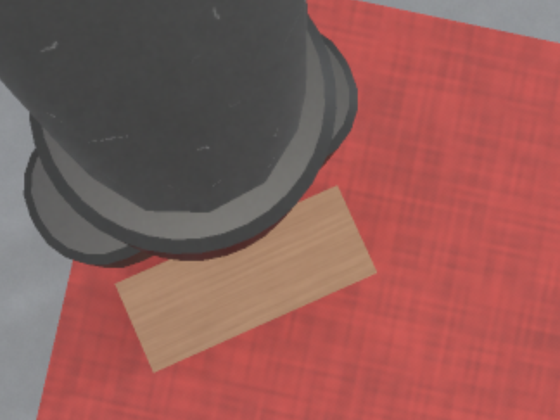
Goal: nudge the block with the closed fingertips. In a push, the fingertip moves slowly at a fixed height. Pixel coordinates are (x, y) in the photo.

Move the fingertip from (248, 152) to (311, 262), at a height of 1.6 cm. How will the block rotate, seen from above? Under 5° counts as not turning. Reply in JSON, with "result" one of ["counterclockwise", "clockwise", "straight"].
{"result": "clockwise"}
